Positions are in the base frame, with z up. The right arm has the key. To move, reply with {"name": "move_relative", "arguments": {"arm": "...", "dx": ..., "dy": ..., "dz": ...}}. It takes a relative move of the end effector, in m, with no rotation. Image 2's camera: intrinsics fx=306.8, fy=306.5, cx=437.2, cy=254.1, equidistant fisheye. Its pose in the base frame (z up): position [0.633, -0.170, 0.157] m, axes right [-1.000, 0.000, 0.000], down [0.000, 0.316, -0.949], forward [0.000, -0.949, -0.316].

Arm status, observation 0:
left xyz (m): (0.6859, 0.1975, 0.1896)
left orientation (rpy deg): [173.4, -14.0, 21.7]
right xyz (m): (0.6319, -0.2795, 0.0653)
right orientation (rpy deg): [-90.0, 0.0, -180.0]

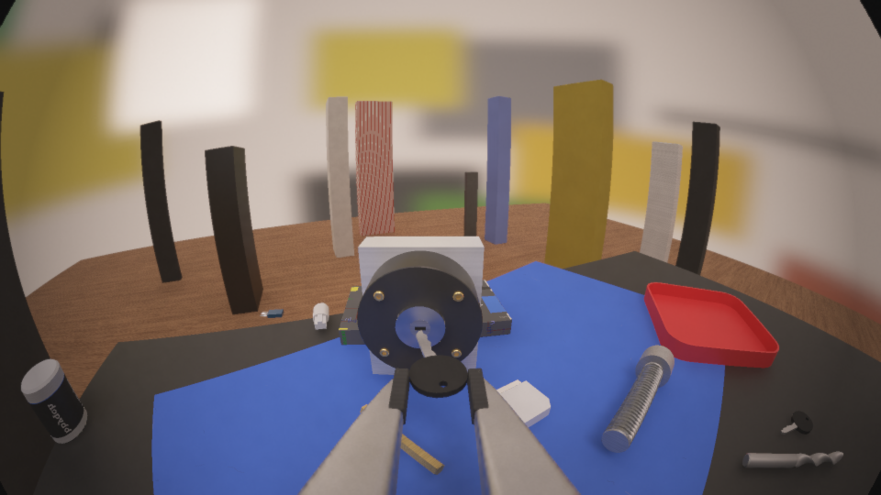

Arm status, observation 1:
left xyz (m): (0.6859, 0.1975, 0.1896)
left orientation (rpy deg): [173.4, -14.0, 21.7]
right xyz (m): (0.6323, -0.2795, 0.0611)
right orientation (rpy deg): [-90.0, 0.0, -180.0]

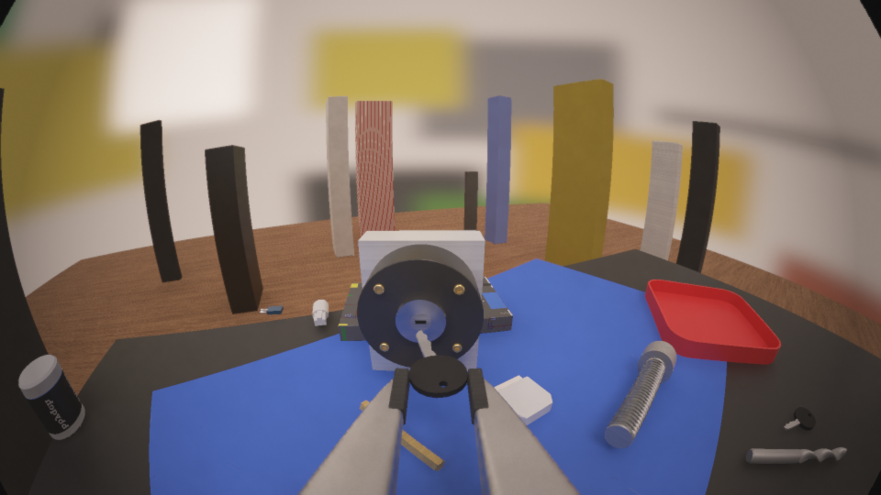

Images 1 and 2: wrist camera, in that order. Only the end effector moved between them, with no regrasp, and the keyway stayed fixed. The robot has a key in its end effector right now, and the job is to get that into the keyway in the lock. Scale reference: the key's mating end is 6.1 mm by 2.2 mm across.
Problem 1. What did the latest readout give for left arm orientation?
[173.4, -14.0, 21.7]
